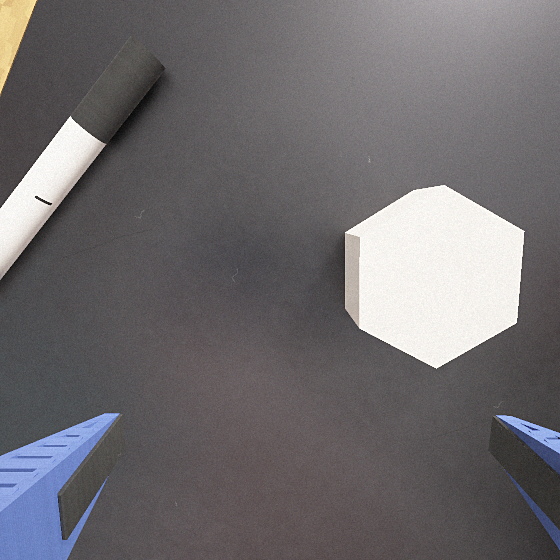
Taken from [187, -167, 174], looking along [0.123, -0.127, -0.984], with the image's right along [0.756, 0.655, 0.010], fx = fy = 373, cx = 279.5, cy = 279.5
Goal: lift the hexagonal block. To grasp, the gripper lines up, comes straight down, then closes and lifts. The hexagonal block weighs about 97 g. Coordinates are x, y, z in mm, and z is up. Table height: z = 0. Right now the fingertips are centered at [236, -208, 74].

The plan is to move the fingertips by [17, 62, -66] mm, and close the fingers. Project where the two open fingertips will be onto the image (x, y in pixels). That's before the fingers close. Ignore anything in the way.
[297, 273] and [533, 276]

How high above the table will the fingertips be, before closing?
8 mm

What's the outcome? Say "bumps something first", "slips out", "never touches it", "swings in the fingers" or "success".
success

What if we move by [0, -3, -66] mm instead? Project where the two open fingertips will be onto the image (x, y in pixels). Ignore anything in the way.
[177, 354] and [406, 355]

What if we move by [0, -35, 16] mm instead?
[19, 559] and [427, 559]

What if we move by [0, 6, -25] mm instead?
[162, 379] and [462, 381]

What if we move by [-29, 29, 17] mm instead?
[66, 309] and [532, 313]
